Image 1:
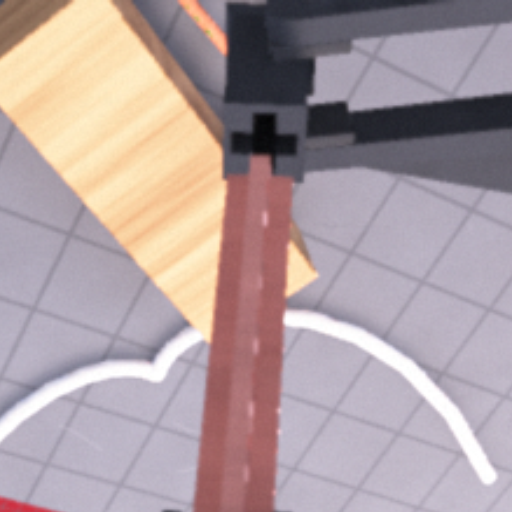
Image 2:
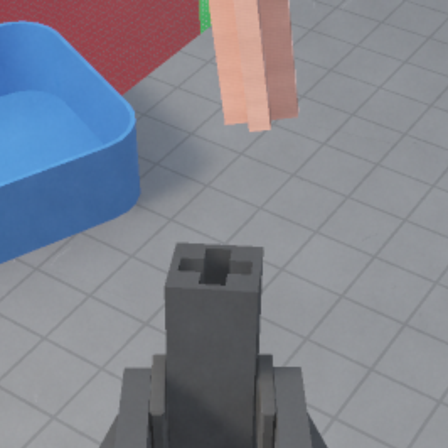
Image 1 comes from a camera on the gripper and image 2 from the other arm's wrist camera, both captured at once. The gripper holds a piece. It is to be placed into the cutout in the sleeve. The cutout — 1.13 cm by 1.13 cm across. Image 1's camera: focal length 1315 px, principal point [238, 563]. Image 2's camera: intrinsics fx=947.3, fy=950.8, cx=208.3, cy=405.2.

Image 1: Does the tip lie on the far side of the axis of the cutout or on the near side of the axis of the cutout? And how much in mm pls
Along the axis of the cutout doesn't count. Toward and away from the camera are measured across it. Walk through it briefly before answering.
Image 1: tip at [259, 183], cutout at [264, 144]
Image 2: tip at [262, 117], cutout at [215, 266]
Let g be the gap along the axis, d the offset away from image 1's camera, and s the offset to the right in image 1
s ≈ -0.2 mm
In image 1 it looks 5.7 mm out along the axis: 0.47 g + 0.88 d = 5.7
In image 2 it looks 20.4 mm out along the axis: 0.87 g + 0.07 d - 0.48 s = 20.4
Solving: g = 23.8 mm, d = -6.3 mm
Answer: near side, 6.3 mm

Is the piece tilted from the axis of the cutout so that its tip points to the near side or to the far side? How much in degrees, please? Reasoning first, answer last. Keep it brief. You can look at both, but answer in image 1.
If it were straight, the piece would be seen about 30° from end-on
It's seen about 38° from end-on
Its tail end leans 38 - 30 = 8° to the far side, so its tip points to the near side
Answer: near side, 8 deg

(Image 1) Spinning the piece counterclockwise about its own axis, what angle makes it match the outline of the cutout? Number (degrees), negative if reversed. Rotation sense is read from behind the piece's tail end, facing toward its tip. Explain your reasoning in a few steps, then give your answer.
Across its tip, its midline runs from [227, 182] to [292, 184]
Matched to the cutout, that would run from [227, 182] to [292, 184]
So it's rolled about 0°
Answer: 0

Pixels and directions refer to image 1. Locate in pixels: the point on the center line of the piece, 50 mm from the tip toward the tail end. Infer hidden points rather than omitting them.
[240, 430]

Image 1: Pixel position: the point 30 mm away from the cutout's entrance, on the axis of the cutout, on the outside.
[256, 241]

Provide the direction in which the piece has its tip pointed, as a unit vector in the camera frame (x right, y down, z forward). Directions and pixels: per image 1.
[0.06, -0.81, 0.58]

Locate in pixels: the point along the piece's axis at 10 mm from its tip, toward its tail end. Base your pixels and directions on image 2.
[253, 43]

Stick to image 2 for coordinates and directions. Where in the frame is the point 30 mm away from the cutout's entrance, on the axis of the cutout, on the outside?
[217, 69]

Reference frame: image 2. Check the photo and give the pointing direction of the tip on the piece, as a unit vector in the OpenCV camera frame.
[0.14, 0.80, 0.58]

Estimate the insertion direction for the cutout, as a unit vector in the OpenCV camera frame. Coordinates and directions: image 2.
[0.00, 0.79, 0.61]

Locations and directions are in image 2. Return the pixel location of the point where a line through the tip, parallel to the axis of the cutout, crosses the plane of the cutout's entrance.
[256, 268]

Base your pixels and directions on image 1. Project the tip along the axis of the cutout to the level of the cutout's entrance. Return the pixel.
[265, 108]
